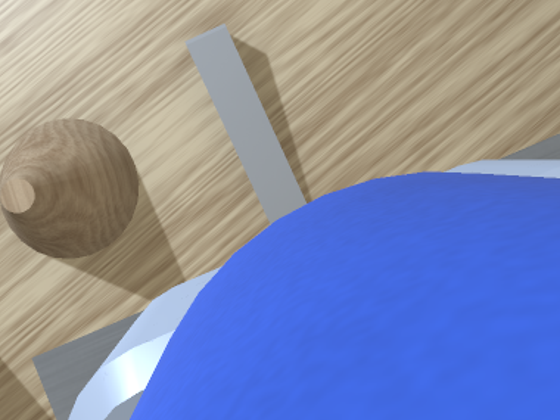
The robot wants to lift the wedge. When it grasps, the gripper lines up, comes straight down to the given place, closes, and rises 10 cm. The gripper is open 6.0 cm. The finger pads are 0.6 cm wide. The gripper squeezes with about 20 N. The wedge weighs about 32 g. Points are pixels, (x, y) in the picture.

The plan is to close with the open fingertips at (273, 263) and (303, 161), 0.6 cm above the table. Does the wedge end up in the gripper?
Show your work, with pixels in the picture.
Way in: clear.
The fingers overlap it by 0.1 cm from their tips.
They only catch its edge, so the first finger pushes it aside.
Answer: No.
